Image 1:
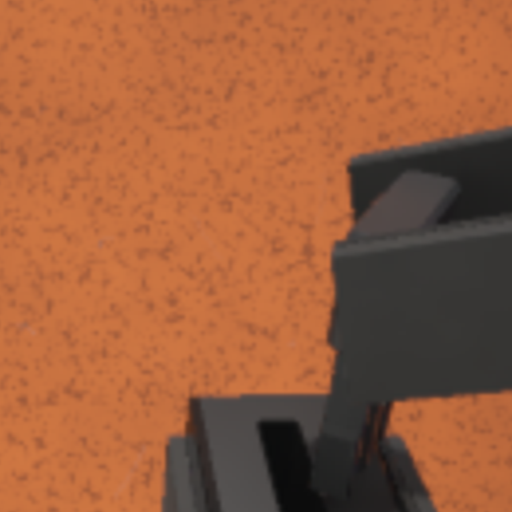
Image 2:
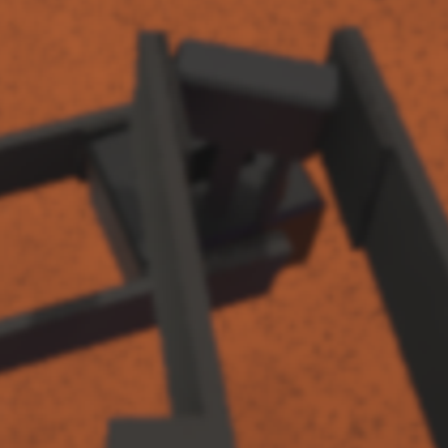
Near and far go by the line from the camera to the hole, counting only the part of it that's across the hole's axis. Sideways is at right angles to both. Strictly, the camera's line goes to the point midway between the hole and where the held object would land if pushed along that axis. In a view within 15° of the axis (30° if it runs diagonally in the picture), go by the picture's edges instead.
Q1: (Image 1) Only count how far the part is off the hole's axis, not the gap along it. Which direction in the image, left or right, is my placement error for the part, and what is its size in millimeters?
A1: Right, 9.4 mm
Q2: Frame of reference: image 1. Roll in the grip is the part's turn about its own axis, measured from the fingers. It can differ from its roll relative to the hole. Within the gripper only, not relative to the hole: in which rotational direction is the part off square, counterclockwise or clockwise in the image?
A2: Clockwise
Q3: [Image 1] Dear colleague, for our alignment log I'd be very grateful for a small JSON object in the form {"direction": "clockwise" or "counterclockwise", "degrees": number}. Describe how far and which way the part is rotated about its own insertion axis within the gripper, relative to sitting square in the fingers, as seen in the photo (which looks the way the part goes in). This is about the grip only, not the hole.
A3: {"direction": "clockwise", "degrees": 15}
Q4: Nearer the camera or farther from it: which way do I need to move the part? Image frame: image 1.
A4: Nearer the camera.
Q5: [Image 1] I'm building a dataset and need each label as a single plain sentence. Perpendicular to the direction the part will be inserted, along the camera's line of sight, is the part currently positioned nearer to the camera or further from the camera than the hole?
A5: It is positioned further from the camera.
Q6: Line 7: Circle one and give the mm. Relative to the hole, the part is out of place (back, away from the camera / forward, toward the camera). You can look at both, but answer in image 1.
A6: Back, away from the camera, 3.6 mm
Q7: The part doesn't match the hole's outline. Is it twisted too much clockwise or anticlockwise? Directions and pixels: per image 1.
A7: clockwise
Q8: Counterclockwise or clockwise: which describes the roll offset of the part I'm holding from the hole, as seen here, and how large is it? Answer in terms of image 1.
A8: Clockwise, 33°.
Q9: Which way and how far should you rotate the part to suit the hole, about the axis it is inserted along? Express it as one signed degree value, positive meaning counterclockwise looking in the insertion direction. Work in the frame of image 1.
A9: +33°
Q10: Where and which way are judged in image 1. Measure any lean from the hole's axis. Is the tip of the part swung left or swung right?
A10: It's swung right.
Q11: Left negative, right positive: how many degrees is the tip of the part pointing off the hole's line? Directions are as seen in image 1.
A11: 3°
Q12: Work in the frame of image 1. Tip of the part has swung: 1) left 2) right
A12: 2
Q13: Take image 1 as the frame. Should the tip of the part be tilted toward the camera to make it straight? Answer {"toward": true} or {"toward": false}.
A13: {"toward": false}
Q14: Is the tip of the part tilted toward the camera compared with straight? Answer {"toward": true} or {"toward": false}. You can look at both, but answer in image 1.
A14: {"toward": true}
